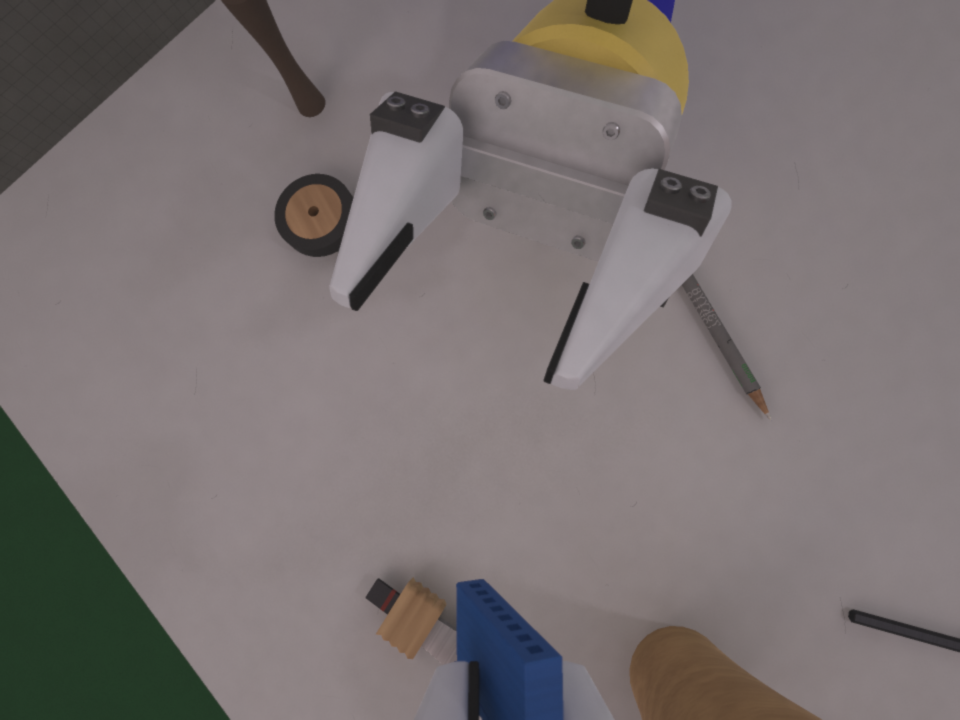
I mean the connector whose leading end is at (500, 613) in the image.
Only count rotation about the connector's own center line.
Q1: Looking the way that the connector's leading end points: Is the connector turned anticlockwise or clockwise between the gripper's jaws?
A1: clockwise

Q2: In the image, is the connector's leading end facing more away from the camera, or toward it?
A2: toward

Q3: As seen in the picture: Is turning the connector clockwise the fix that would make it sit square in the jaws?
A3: yes

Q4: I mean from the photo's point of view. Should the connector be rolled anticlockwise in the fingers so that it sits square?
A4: no
